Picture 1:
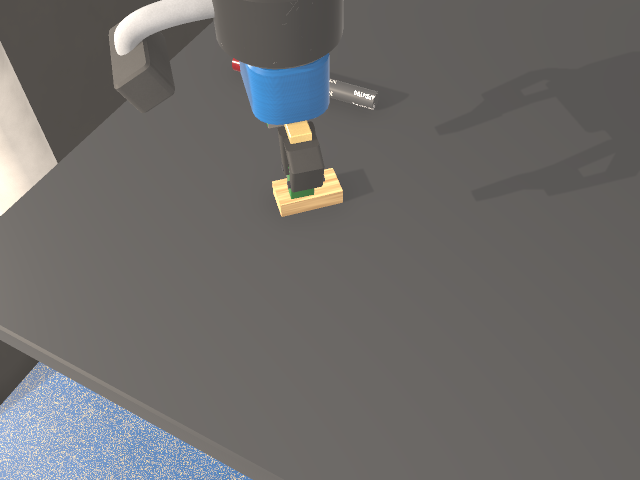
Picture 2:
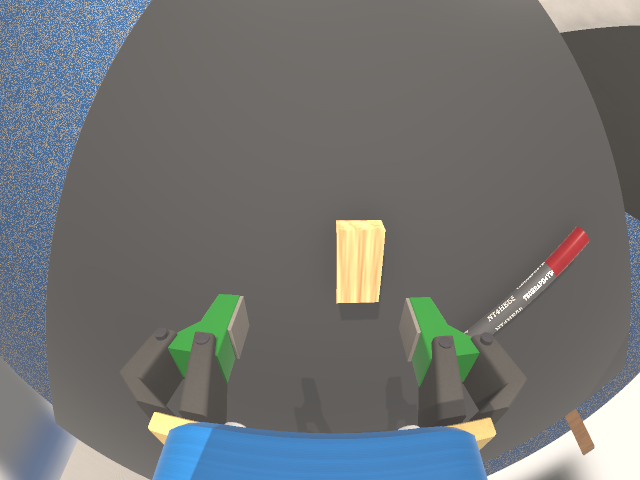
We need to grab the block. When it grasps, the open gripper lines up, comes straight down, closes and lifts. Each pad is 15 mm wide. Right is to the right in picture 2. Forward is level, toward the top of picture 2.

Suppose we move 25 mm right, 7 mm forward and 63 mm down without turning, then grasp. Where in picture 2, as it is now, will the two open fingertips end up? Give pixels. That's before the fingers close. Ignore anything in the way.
(318, 225) and (421, 227)

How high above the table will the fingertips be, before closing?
6 mm

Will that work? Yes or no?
Yes
